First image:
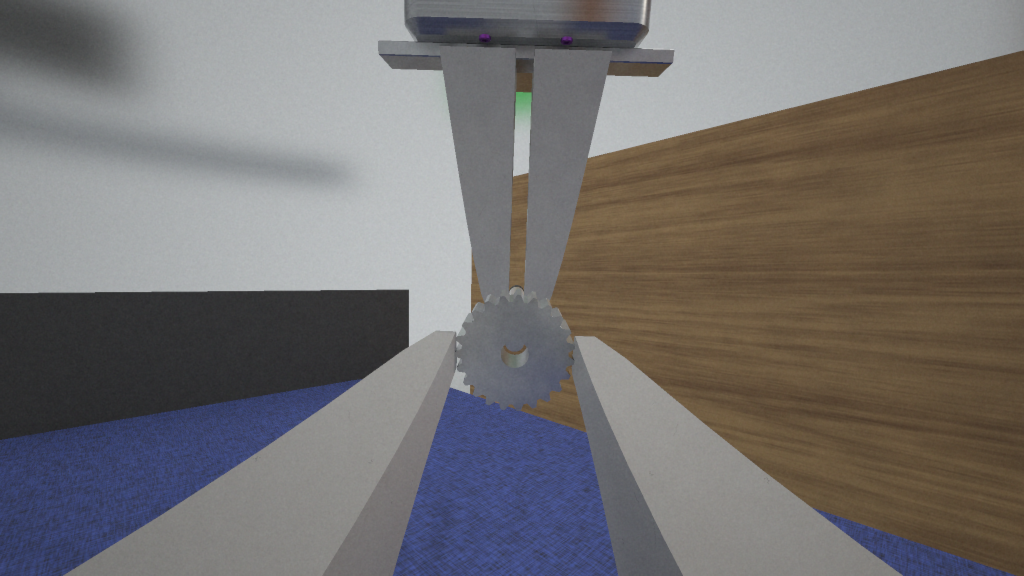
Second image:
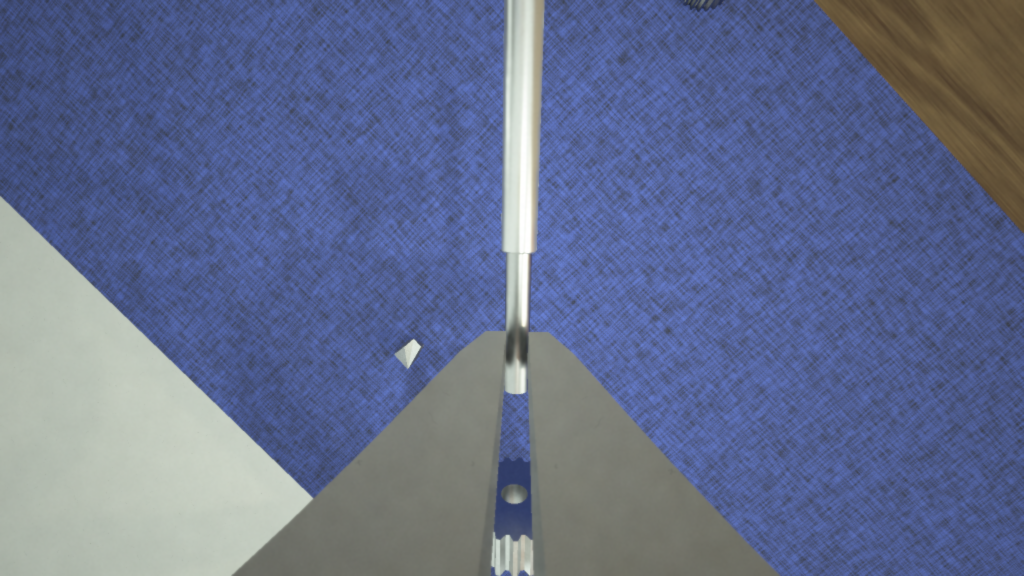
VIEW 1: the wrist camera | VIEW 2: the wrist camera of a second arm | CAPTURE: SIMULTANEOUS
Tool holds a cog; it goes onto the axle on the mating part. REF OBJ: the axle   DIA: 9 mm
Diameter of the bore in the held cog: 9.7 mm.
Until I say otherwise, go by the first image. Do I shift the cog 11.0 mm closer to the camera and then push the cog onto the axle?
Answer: Not yet. That move goes the wrong way. Shift the cog 11.0 mm farther from the camera. Then push it straight on.
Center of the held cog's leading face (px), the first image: (515,342)
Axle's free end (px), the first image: (514,342)
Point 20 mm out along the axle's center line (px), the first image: (514,356)
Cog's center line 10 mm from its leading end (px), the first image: (514,350)
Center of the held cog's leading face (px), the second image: (514,493)
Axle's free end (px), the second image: (516,388)
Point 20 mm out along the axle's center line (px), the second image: (515,435)
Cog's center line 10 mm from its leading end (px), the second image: (513,516)
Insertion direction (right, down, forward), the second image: [0.02, -0.97, -0.23]
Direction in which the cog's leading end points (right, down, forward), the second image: [0.01, -0.97, -0.23]
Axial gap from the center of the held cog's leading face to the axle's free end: 36.6 mm
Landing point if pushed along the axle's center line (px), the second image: (516,403)
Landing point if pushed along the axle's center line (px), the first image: (515,320)
